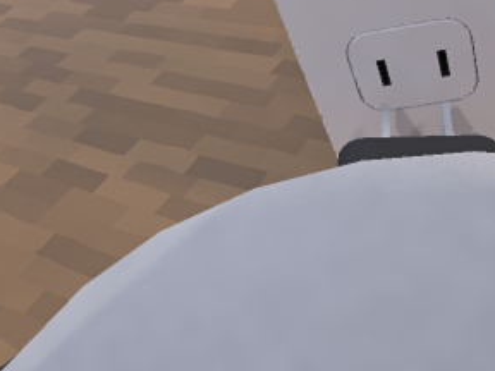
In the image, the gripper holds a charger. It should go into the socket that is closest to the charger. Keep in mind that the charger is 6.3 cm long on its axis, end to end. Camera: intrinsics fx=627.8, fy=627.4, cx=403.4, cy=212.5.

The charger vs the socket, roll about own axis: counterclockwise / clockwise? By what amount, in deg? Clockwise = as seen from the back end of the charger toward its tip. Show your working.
Across its tip, its midline runs from (382, 114) to (448, 112)
Matched to the socket, that would run from (383, 119) to (447, 107)
So it's rolled about 12° clockwise
Answer: 12° clockwise

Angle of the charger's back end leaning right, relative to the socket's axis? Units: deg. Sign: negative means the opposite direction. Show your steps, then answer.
Tip at (415, 113)
10 mm back along its center line: (417, 144)
If it were straight, that would be at (414, 145)
The difference has a component of 2.6 px right
At about 4.88 px/mm, that's 2.6 / 4.88 = 0.5 mm
Its back end leans asin(0.5 / 10) = 3° that way, so its tip points left
Answer: 3

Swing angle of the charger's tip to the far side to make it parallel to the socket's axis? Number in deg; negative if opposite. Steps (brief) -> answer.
If it were straight, the charger would be seen about 40° from end-on
It's seen about 40° from end-on
Its back end leans 40 - 40 = 0°
Answer: 0

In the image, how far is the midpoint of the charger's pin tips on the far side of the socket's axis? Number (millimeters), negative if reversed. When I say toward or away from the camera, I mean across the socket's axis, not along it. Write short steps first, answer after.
Tip at (415, 113), socket at (413, 68)
Gap along the axis ≈ 3.7 mm
Pushed straight in, it lands at (415, 102)
Its miss has a component of 33.8 px to the far side
Scale that way ≈ 3.76 px/mm
Offset = 33.8 / 3.76 = 9.0 mm
Answer: 9.0

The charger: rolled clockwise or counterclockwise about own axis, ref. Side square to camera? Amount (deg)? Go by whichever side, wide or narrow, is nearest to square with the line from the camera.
4° clockwise
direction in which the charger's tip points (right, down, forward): [-0.04, -0.75, 0.66]
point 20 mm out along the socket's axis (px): (412, 133)
